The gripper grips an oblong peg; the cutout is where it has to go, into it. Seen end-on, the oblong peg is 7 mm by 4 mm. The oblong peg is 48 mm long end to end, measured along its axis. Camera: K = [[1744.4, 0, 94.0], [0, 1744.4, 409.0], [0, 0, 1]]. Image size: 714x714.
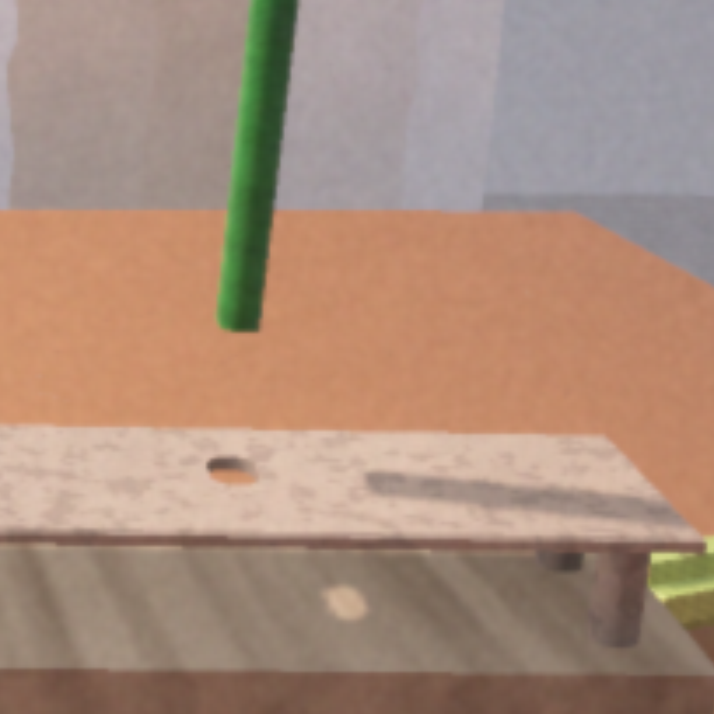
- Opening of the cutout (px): (233, 470)
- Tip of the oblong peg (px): (237, 323)
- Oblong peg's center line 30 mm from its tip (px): (273, 9)
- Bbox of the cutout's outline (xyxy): [206, 456, 260, 485]
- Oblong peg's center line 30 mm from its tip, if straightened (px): (257, 9)
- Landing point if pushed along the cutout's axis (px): (228, 466)
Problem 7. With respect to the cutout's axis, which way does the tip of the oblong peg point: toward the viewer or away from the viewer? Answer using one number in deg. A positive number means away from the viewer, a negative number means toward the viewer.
-1
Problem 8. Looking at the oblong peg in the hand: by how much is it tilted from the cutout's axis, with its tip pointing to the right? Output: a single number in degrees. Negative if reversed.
-3
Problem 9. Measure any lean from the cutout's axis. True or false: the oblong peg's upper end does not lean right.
false
